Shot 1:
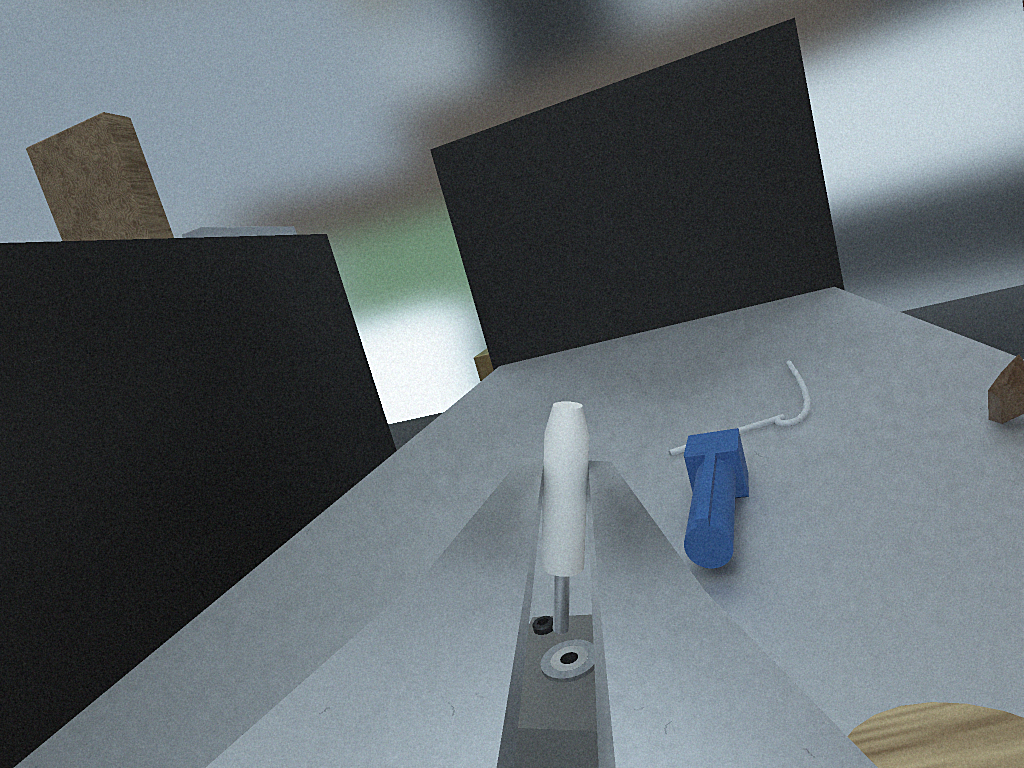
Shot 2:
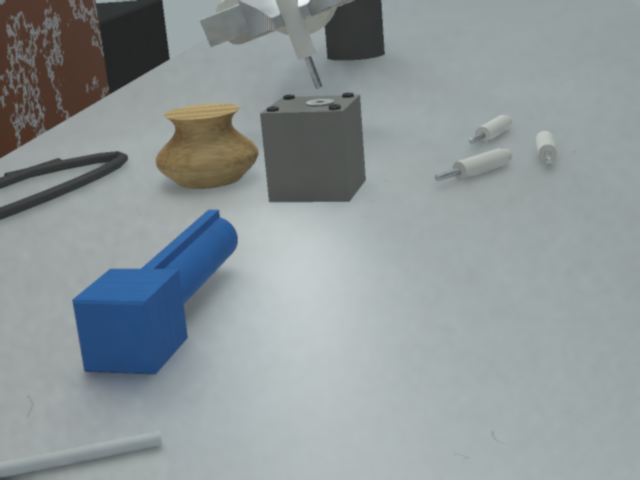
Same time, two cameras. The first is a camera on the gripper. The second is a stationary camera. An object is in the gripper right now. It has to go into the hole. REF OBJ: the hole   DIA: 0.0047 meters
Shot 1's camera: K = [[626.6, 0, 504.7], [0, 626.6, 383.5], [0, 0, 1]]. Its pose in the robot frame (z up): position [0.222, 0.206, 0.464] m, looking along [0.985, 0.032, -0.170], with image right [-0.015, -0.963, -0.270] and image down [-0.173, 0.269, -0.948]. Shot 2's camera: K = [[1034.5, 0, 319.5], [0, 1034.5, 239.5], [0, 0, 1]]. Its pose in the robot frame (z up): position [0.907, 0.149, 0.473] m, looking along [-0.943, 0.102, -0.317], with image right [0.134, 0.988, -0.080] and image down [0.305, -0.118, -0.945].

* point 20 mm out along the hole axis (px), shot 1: (548, 587)
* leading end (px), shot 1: (560, 630)
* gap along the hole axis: 8 mm
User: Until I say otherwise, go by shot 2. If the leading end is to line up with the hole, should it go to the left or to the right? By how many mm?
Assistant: 0 mm
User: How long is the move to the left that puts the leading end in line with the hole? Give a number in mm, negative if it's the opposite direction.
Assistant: 0
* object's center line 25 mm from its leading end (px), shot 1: (563, 539)
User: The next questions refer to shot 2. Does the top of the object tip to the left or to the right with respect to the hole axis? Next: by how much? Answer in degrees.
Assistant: 16 degrees left
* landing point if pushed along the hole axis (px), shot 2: (320, 101)
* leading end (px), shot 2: (319, 87)
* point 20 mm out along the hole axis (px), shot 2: (317, 64)
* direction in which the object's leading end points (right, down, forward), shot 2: [0.36, 0.89, 0.28]
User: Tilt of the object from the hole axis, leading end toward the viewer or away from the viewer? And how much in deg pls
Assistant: 1 degree toward
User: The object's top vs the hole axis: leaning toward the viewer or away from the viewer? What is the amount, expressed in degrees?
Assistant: 1 degree away
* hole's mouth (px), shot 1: (569, 658)
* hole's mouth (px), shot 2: (320, 101)
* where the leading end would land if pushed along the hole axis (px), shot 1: (568, 657)
